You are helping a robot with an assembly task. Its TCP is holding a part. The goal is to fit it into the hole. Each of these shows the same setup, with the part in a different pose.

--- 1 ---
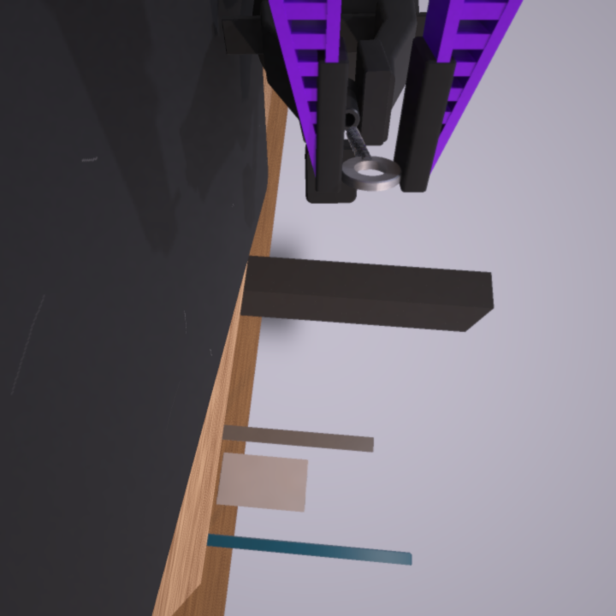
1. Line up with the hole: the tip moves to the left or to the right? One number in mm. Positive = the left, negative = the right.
0.6

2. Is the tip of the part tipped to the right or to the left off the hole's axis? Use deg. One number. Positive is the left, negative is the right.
7

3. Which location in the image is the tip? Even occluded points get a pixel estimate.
(352, 132)

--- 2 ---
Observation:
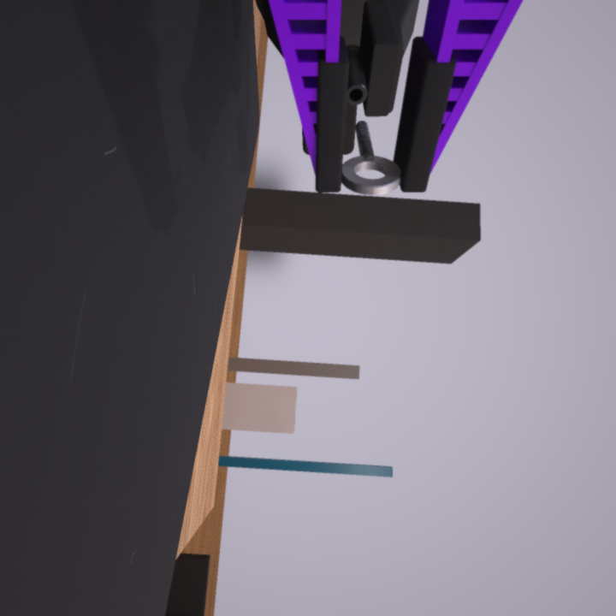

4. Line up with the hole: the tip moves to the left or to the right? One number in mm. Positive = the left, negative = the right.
0.2

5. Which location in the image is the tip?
(361, 126)

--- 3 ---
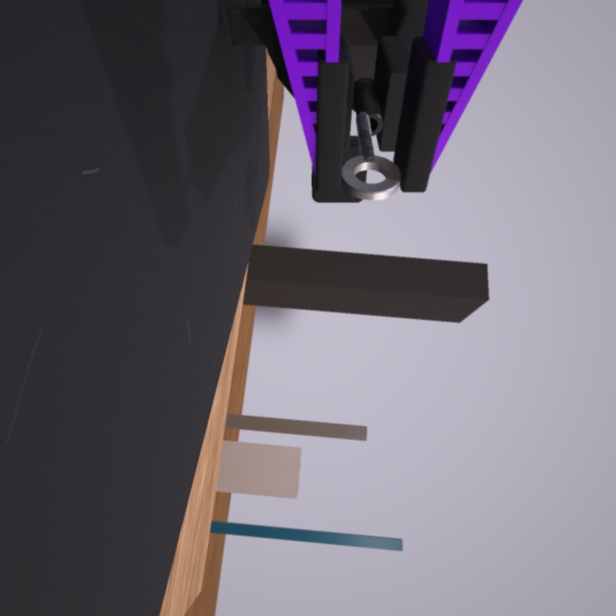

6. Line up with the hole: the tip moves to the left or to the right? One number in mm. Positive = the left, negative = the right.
-2.1

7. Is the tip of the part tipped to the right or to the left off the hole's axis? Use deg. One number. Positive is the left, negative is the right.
-1

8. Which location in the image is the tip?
(362, 118)

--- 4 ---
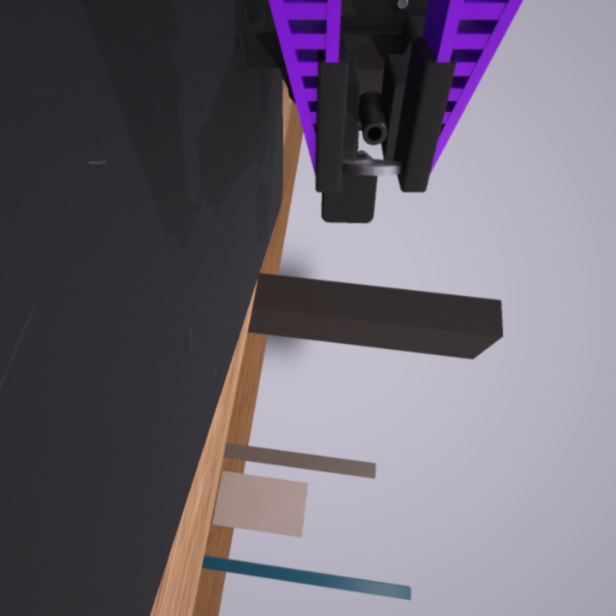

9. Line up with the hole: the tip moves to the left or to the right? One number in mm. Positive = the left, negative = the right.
-5.1

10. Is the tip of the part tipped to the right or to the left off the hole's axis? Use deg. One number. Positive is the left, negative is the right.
5

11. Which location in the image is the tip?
(361, 156)

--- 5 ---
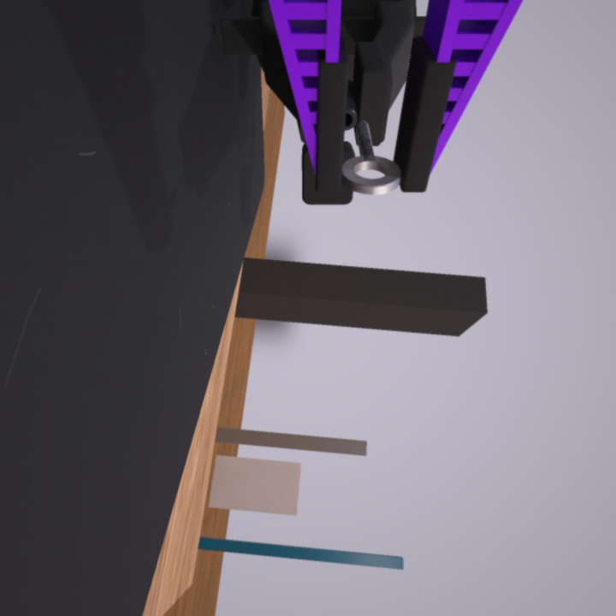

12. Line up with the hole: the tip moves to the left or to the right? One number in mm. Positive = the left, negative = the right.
4.7

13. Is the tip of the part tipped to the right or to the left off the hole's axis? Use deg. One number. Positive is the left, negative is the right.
0

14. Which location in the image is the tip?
(362, 127)

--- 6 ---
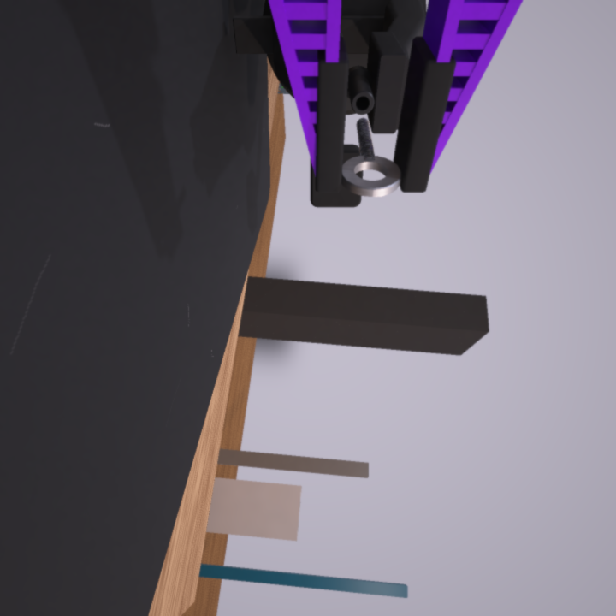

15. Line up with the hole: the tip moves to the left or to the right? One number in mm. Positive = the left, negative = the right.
-1.5

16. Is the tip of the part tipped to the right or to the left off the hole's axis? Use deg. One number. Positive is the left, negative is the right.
-2

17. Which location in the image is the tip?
(362, 123)
